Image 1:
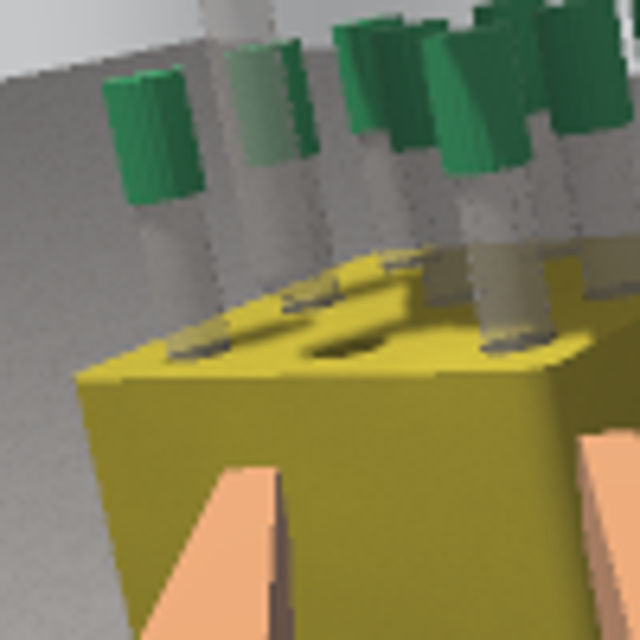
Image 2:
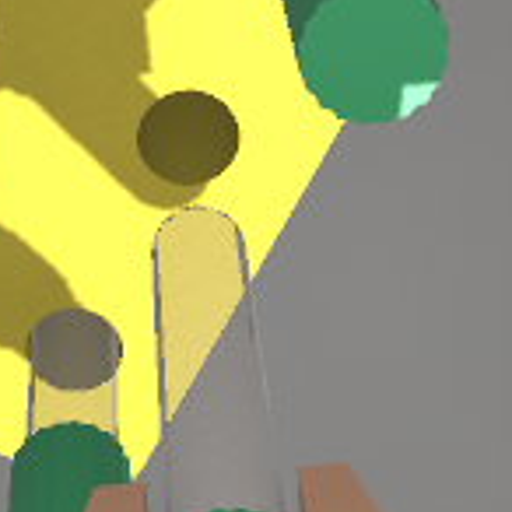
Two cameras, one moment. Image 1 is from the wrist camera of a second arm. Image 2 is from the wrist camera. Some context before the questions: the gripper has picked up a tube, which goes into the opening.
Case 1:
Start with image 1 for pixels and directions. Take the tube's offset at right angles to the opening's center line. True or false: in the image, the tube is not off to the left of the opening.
False
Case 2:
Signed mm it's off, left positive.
5.5 mm
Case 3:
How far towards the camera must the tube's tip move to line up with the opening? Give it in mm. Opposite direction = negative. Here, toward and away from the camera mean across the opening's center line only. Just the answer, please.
0.8
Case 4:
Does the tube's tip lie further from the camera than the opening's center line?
yes
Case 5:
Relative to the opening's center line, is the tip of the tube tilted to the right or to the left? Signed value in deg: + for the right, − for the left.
0.0
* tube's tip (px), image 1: (292, 298)
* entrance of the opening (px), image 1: (350, 348)
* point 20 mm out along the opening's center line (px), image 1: (318, 182)
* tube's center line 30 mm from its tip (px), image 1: (242, 44)
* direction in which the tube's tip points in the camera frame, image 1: [0.17, 0.96, 0.23]
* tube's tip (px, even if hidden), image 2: (197, 232)
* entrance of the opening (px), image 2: (188, 138)
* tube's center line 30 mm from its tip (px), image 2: (215, 421)
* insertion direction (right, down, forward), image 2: [-0.06, -0.54, 0.84]
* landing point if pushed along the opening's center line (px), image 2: (193, 196)
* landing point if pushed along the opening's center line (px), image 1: (304, 355)
